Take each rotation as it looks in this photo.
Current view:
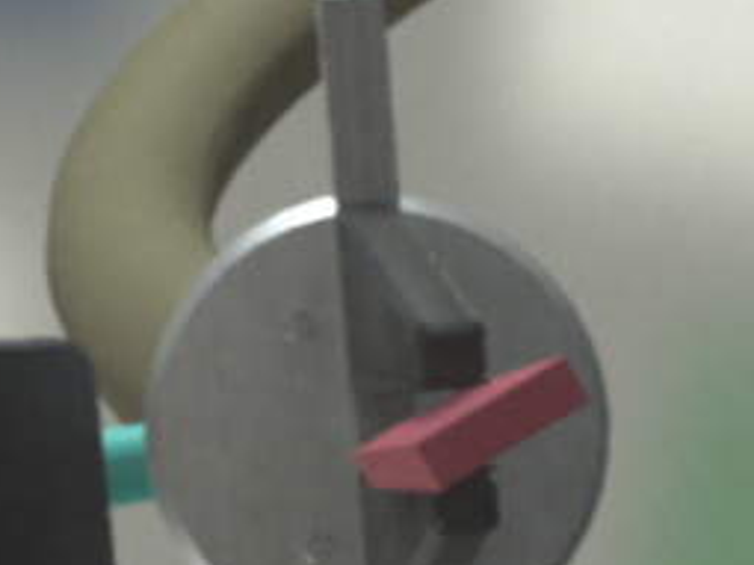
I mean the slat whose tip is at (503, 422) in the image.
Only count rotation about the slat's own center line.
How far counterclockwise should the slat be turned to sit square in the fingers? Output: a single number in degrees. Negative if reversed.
-26
